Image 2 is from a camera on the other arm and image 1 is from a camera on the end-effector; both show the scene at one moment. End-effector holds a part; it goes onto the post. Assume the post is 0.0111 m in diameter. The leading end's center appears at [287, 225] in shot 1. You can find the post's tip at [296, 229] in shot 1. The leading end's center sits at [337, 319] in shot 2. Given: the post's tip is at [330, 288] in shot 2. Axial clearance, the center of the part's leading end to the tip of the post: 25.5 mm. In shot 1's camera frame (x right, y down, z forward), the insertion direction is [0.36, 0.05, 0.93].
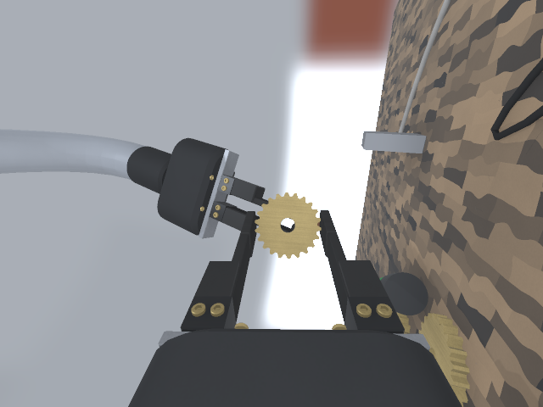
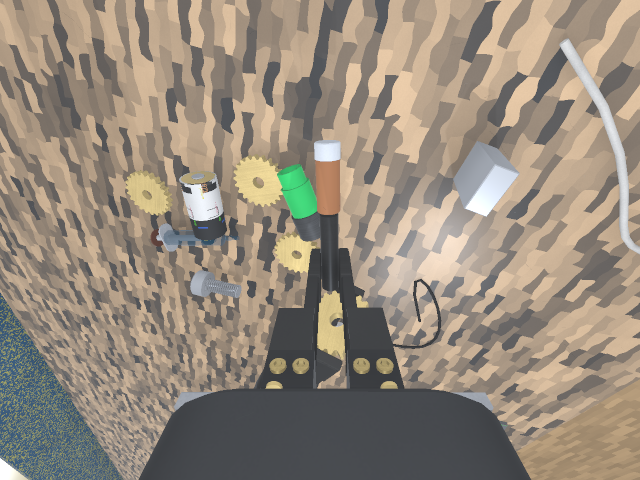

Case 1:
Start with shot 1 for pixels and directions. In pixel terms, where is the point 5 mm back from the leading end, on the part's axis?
[287, 225]

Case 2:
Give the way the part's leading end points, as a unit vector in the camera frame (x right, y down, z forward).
[0.06, 0.09, 0.99]

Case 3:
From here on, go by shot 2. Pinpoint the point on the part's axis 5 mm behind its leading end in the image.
[338, 323]

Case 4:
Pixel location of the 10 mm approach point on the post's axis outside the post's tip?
[330, 300]

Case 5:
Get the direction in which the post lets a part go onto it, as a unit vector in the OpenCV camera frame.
[-0.03, -0.90, -0.43]

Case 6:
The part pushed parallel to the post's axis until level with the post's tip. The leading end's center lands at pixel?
[336, 289]

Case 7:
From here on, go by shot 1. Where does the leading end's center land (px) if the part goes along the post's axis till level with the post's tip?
[296, 223]

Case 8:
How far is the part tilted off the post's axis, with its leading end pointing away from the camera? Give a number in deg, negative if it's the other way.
18

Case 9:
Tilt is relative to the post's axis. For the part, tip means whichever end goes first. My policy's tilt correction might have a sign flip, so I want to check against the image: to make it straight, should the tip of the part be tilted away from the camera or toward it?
The tip should be tilted toward the camera.

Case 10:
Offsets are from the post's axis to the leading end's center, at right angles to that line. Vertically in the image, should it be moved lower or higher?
Lower

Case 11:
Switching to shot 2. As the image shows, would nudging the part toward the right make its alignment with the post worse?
Yes
